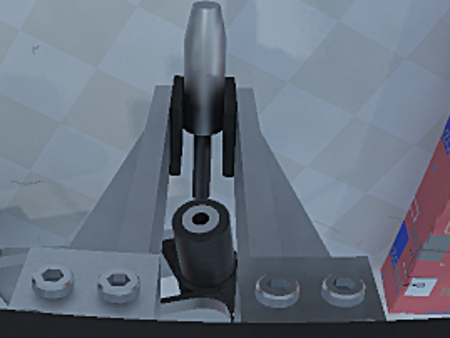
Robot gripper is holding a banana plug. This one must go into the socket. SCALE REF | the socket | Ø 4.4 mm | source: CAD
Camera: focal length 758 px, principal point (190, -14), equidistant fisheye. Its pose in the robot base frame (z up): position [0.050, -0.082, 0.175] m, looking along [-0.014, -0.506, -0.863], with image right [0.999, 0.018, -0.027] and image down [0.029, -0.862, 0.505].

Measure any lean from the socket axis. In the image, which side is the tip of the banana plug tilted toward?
Left
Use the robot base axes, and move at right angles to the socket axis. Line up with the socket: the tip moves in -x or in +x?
-x
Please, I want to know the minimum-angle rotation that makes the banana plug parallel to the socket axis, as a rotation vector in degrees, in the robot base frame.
[16, 2, 7]
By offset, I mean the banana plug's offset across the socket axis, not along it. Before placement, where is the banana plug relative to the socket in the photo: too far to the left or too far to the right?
It's too far to the right.
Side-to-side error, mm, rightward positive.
1 mm
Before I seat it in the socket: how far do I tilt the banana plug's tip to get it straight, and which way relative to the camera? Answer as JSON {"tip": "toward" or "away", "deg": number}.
{"tip": "away", "deg": 15}
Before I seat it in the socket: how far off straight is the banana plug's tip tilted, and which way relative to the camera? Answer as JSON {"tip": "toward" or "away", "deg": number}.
{"tip": "toward", "deg": 15}
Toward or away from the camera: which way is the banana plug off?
Toward the camera
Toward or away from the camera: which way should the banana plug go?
Away from the camera
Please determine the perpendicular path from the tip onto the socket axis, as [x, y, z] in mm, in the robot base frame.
[-2.2, -0.1, -9.8]
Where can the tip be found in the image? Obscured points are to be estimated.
(200, 197)
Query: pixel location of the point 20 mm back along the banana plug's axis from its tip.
(203, 118)
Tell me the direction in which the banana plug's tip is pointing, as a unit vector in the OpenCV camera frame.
[-0.02, 0.97, 0.26]
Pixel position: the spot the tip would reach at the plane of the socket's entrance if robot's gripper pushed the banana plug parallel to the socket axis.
(208, 248)
